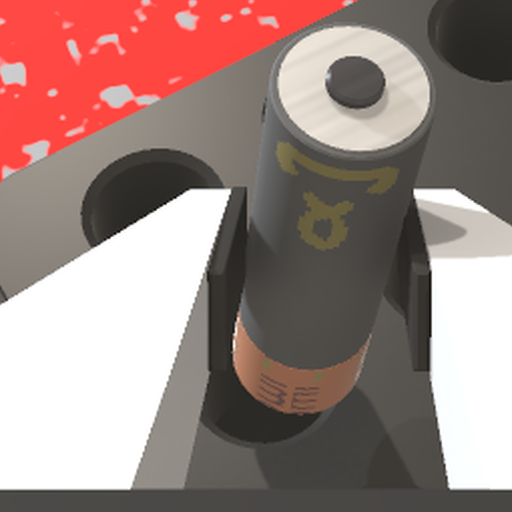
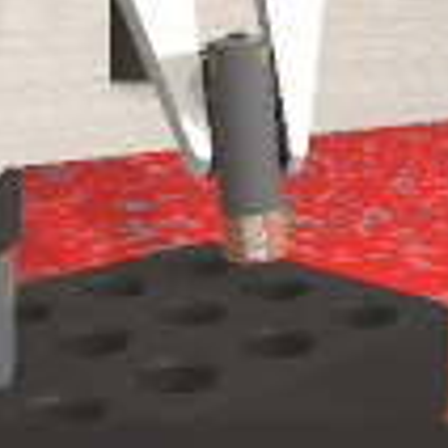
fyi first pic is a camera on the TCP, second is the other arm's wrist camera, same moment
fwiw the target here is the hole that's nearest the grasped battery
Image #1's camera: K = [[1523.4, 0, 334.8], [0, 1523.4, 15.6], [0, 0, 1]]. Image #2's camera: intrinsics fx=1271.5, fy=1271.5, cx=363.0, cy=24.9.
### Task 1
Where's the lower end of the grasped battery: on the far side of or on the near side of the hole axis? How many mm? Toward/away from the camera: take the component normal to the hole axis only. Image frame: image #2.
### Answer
far side, 1 mm
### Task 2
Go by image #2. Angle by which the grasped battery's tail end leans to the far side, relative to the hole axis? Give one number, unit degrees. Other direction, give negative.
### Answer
-1
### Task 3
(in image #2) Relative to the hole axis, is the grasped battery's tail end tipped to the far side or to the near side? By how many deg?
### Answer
near side, 1°
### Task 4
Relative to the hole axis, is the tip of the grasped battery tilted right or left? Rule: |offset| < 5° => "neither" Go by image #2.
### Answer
right
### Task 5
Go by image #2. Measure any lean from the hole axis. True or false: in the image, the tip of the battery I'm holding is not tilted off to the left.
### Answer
True
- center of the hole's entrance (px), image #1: [264, 373]
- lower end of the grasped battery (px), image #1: [297, 354]
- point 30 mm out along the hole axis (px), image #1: [253, 236]
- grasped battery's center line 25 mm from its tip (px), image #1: [322, 238]
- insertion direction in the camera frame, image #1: [0.00, 0.63, 0.78]
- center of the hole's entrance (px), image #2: [273, 288]
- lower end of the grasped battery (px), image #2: [256, 255]
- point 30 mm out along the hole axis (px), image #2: [277, 159]
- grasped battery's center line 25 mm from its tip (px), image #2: [246, 148]
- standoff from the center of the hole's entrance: 8 mm
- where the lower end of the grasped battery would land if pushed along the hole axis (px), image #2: [255, 287]
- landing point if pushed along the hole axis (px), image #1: [298, 384]
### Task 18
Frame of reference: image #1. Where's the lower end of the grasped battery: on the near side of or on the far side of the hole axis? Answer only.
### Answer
near side
